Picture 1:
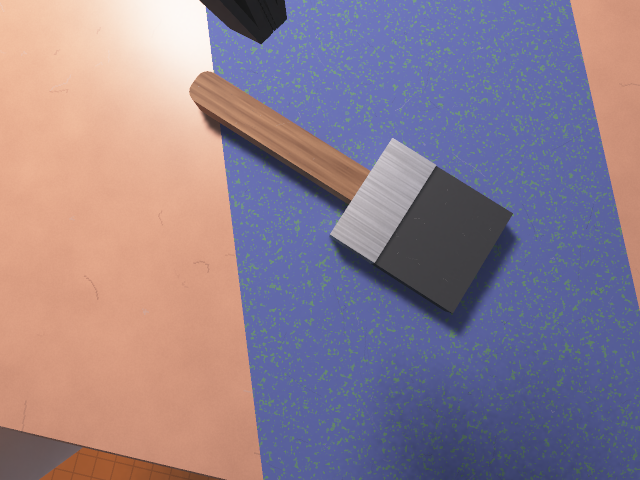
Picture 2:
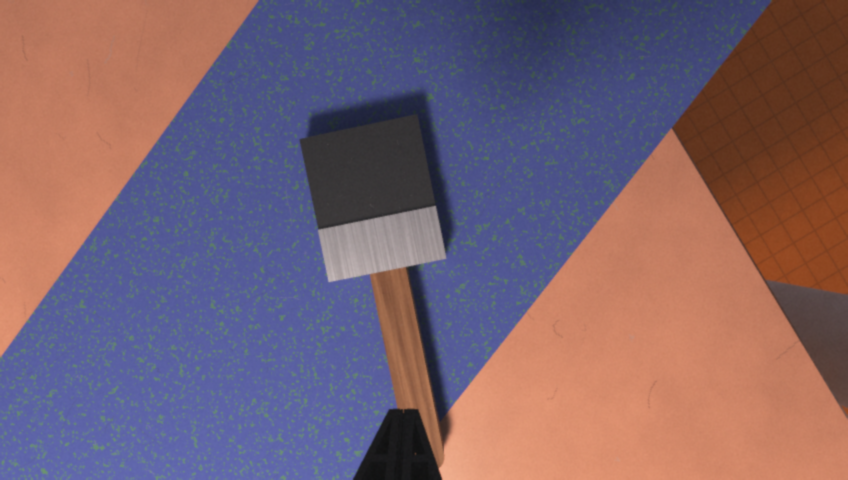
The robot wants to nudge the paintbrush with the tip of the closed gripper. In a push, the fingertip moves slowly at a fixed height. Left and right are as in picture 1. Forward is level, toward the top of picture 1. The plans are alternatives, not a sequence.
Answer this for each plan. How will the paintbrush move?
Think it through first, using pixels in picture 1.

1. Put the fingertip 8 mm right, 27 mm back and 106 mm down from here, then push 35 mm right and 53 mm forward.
Center of mass: [368, 194]
Path: [307, 214] to [372, 115]
Looking along the push, its line passes 21 mm left of the center of mass.
Pushing on the left turns it clockwise.
Answer: It slides, and turns clockwise by about 40° (seen from above).

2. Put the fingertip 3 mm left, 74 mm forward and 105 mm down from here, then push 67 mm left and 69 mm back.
Center of mass: [368, 194]
Path: [287, 30] to [158, 155]
Looking along the push, its line passes 93 mm right of the center of mass.
Pushing on the right turns it counterclockwise.
Answer: It slides, and turns counterclockwise by about 25° (seen from above).
